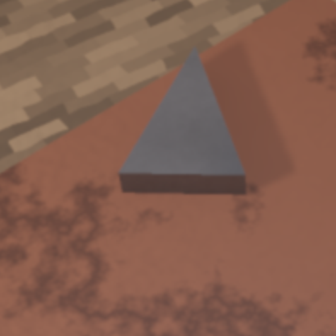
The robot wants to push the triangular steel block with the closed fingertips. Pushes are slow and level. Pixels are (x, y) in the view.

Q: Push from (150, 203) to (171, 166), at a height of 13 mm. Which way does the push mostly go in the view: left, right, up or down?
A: up

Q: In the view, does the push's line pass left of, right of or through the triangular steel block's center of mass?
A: Through it

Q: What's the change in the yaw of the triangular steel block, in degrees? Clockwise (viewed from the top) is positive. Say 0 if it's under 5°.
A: 0
